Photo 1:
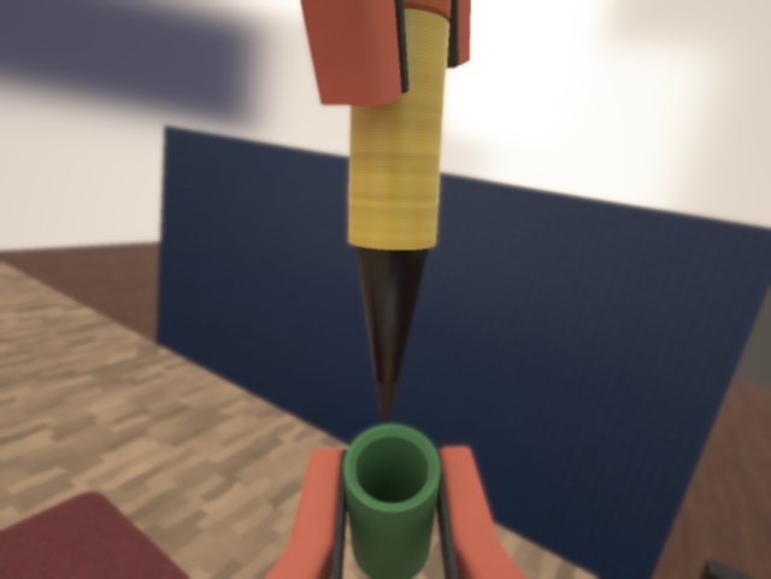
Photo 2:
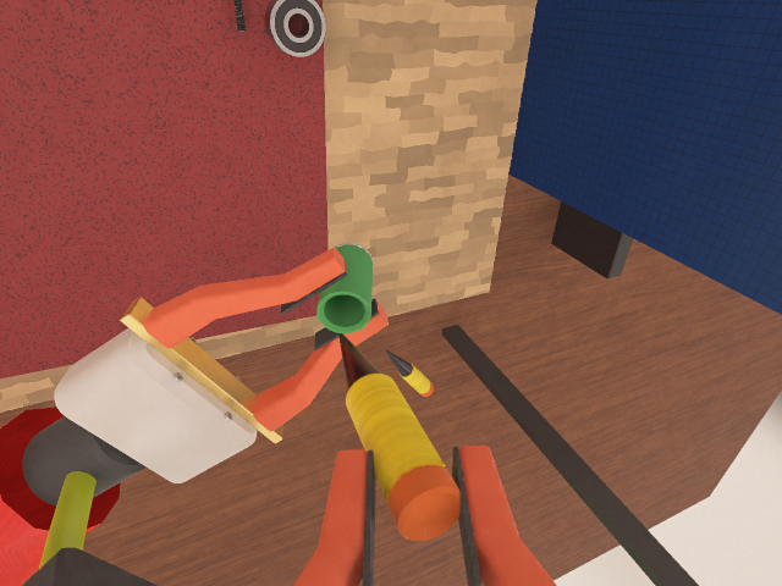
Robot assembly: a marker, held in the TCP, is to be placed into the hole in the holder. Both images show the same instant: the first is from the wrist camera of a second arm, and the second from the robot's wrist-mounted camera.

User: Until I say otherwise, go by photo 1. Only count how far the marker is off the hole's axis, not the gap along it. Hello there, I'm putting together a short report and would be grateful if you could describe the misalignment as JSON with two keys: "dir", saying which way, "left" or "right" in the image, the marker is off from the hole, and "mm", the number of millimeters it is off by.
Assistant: {"dir": "left", "mm": 1.6}
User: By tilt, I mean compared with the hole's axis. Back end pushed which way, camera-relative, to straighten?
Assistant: Toward the camera.
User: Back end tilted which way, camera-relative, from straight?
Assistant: Away from the camera.
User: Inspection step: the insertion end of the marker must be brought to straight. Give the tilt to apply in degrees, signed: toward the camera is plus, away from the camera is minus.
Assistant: -21°
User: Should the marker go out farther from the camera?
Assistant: No
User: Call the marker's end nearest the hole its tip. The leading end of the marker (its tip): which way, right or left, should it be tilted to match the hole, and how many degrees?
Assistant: Right, 2°
